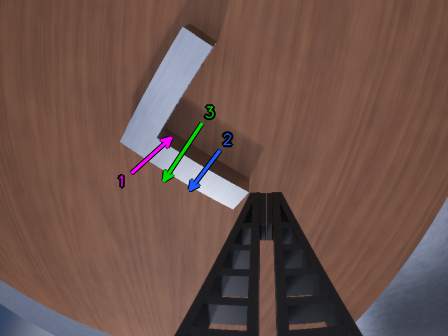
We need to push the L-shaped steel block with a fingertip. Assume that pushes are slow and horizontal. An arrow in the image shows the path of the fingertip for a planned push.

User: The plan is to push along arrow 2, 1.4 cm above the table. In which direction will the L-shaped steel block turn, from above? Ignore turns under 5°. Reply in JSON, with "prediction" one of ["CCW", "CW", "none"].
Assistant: {"prediction": "CW"}
